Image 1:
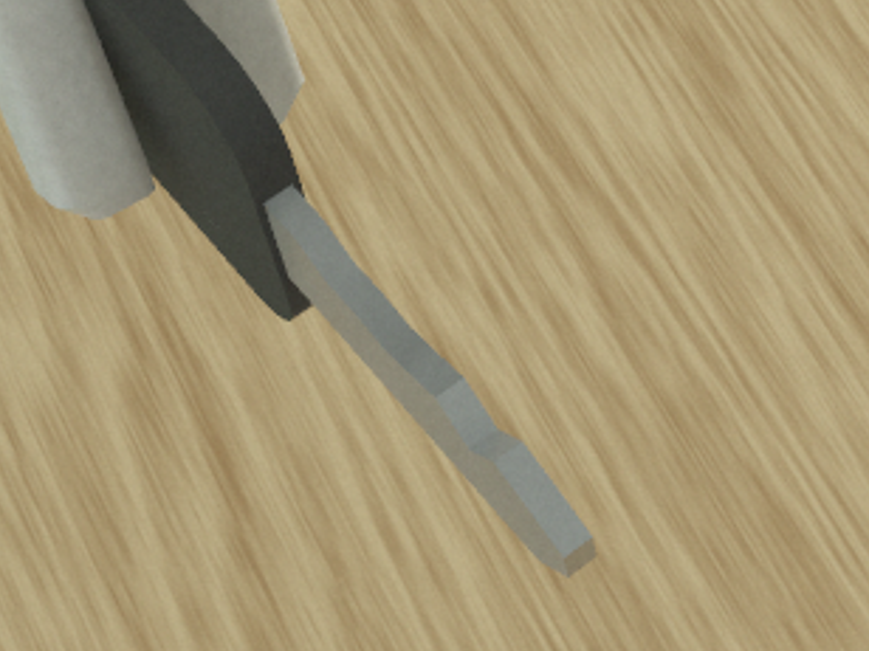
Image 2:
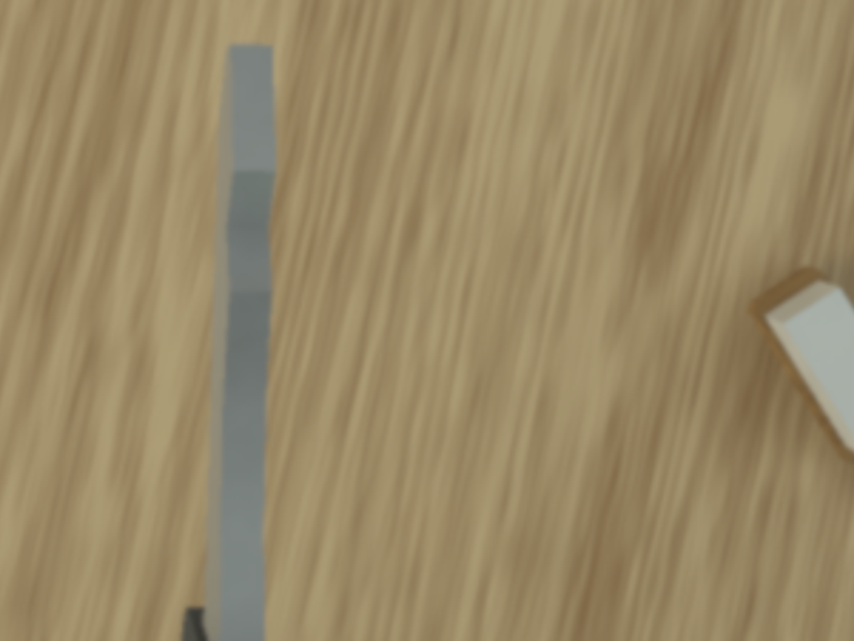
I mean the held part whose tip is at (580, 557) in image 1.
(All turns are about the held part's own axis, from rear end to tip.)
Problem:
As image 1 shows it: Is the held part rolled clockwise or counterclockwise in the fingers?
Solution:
counterclockwise
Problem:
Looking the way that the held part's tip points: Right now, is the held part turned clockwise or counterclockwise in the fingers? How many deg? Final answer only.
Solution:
6° clockwise
